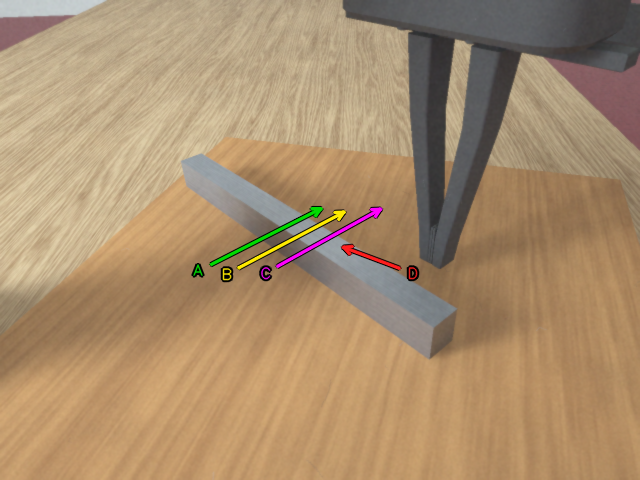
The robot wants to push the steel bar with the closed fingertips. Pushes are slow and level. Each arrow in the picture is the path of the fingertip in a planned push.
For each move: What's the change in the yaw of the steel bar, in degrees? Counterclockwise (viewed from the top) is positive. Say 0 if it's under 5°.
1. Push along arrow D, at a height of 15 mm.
0
